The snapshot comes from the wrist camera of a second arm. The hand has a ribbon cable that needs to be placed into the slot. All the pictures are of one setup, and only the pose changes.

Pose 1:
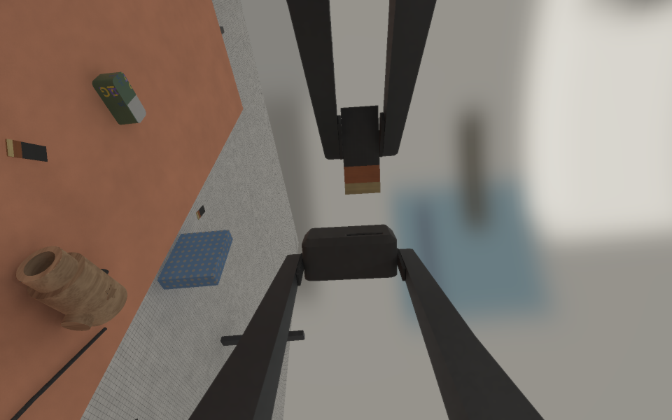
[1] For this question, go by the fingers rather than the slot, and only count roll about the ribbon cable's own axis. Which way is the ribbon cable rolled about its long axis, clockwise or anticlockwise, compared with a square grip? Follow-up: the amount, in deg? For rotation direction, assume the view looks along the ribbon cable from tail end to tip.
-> 0 degrees

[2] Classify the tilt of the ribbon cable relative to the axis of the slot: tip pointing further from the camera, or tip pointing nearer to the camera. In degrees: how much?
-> 0 degrees

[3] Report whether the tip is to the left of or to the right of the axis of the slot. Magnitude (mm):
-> 0.0 mm
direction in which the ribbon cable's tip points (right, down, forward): [0.06, 0.97, 0.25]

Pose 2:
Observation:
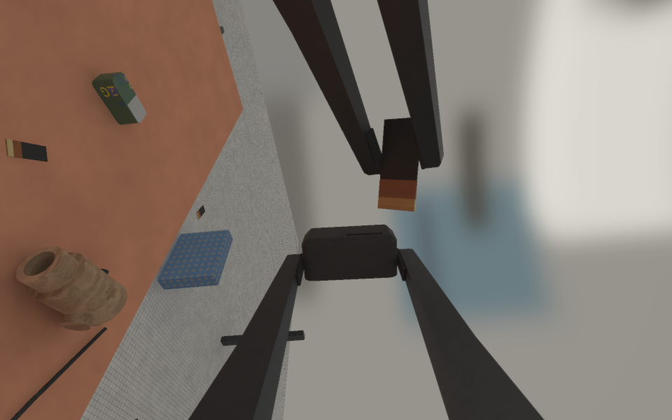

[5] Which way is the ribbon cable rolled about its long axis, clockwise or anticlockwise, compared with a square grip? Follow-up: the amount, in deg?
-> anticlockwise, 1 degree

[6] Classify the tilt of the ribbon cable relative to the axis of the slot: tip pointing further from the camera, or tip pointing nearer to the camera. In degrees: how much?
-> nearer, 11 degrees

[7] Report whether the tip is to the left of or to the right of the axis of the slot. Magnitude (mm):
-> right, 11.2 mm
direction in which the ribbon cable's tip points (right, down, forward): [-0.06, 1.00, 0.07]

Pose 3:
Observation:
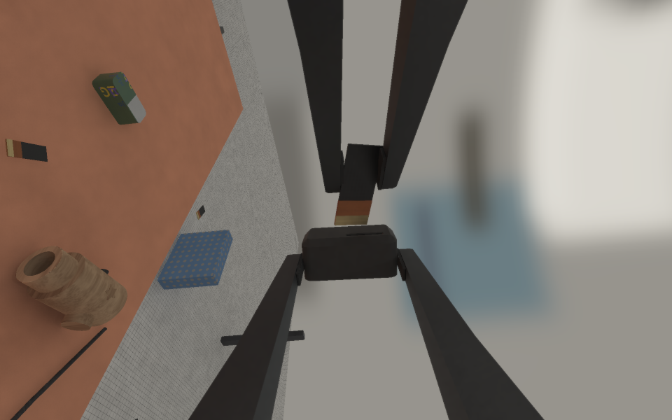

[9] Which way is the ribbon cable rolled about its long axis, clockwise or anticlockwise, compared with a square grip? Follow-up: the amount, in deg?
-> anticlockwise, 13 degrees

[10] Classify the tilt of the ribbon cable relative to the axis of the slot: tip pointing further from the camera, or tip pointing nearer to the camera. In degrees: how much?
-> further, 12 degrees

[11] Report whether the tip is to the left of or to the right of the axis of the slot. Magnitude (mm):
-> left, 4.9 mm
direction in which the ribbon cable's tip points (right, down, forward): [-0.15, 0.88, 0.45]

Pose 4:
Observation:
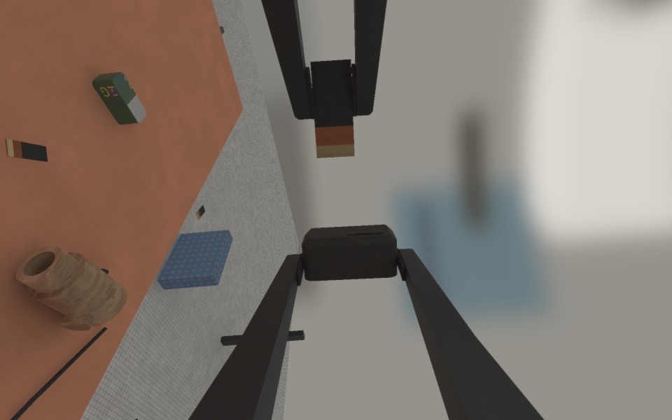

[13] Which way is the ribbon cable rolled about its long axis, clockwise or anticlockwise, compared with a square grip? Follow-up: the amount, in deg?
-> 0 degrees

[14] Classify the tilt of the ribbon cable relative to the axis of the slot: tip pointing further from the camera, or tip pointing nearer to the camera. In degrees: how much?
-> 0 degrees

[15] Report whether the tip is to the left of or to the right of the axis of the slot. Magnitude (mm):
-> left, 8.8 mm
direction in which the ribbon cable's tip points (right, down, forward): [0.05, 0.97, 0.24]

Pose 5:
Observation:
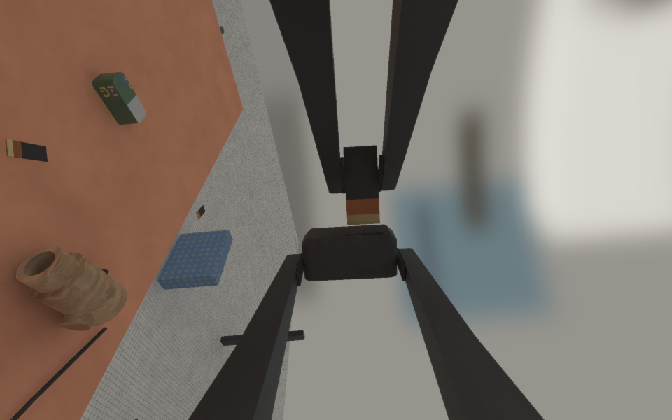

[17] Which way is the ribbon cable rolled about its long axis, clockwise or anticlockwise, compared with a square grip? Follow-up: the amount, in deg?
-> 0 degrees

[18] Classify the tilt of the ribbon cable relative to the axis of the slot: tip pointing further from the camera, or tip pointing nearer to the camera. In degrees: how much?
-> nearer, 5 degrees

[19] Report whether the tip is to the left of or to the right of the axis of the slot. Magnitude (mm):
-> left, 0.2 mm
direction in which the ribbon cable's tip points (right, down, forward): [0.06, 0.99, 0.15]

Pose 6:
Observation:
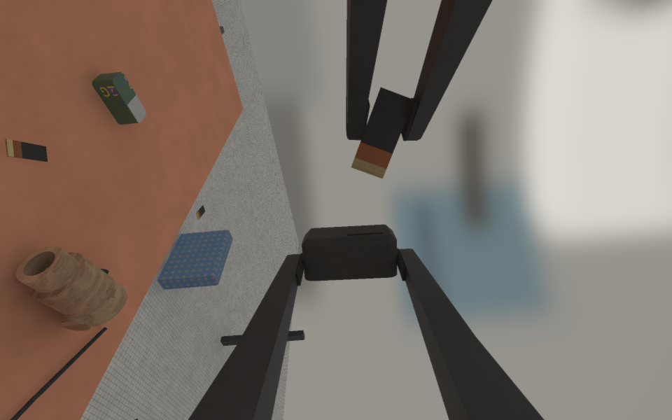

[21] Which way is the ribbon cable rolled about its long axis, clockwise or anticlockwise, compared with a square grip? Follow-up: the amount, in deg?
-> clockwise, 9 degrees

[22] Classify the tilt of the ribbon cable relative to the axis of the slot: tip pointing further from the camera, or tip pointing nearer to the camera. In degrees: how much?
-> further, 1 degree

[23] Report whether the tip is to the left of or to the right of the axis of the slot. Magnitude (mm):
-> right, 1.8 mm
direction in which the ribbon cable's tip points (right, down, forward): [-0.33, 0.90, 0.27]

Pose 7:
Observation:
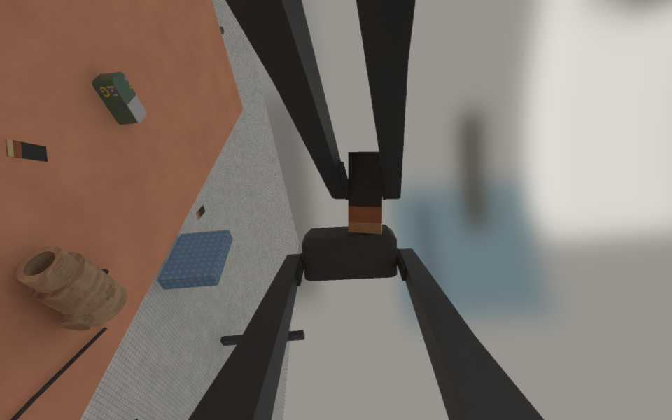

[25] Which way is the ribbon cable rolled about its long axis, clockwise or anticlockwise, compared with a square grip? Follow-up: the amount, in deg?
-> clockwise, 3 degrees

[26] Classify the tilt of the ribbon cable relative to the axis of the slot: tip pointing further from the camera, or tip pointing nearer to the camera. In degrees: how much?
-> nearer, 6 degrees

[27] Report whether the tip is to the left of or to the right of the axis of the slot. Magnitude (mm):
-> right, 0.2 mm
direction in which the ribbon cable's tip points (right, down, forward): [0.01, 0.99, 0.16]

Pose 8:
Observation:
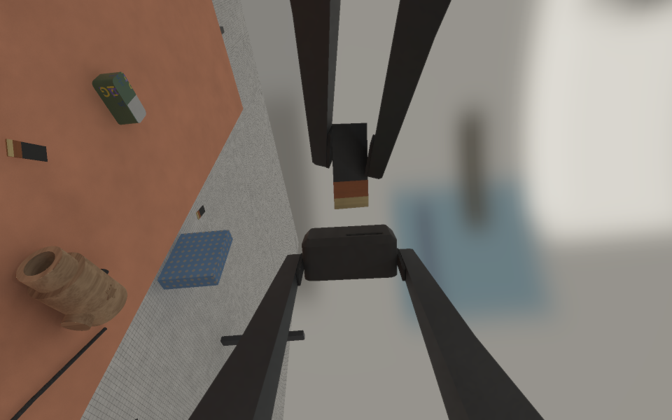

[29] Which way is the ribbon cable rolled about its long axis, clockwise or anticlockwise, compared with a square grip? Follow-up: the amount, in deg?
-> anticlockwise, 21 degrees

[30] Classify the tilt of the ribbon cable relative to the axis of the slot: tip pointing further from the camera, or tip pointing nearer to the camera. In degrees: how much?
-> nearer, 1 degree

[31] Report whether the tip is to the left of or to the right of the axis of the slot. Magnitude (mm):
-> left, 4.3 mm
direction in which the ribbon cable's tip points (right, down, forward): [0.04, 0.97, 0.23]
